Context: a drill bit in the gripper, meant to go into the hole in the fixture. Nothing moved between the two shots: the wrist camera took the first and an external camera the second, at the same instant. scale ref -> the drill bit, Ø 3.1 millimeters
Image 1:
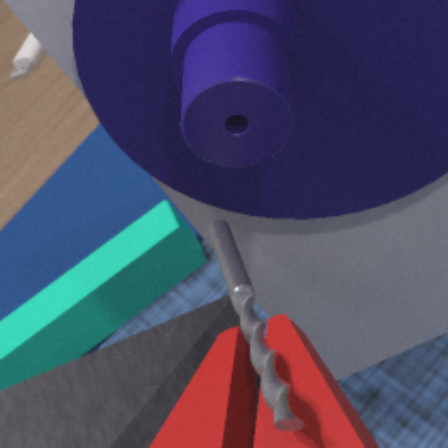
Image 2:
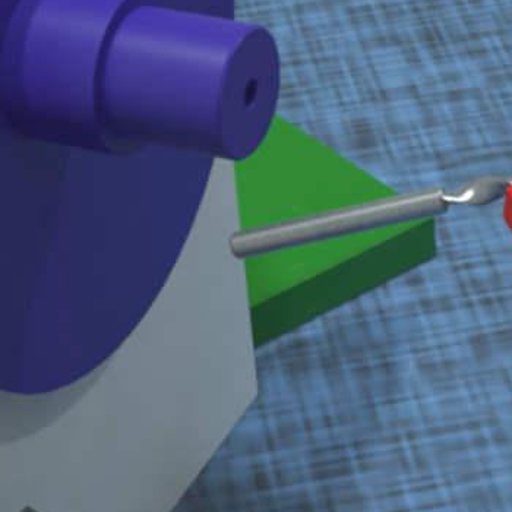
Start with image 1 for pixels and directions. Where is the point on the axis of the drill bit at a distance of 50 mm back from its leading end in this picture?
[278, 394]
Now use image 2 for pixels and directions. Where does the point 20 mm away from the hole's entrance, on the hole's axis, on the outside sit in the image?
[412, 123]
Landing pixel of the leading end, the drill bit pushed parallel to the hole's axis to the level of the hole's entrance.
[217, 243]
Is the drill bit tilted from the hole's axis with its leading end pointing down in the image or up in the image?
Down
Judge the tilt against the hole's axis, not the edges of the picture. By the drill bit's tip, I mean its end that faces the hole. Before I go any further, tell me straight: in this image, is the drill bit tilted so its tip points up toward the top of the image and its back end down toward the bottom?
No
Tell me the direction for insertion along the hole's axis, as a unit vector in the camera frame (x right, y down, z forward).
[-0.92, -0.17, 0.35]
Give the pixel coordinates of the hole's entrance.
[251, 93]
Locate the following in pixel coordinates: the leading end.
[234, 246]
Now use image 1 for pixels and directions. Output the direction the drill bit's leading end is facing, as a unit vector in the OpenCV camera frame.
[-0.22, -0.13, 0.97]
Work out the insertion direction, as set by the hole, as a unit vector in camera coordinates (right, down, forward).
[-0.09, -0.51, 0.86]
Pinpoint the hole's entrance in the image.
[237, 125]
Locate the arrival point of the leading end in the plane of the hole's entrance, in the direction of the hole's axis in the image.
[218, 219]
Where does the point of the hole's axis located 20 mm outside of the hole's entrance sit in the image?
[239, 222]
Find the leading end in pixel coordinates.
[218, 228]
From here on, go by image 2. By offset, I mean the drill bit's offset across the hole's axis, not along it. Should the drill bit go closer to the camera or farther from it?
Farther
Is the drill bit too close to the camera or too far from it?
Too close
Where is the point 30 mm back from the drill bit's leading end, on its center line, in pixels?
[486, 189]
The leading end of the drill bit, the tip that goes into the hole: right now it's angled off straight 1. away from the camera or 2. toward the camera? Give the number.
2
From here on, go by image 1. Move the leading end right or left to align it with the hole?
Right
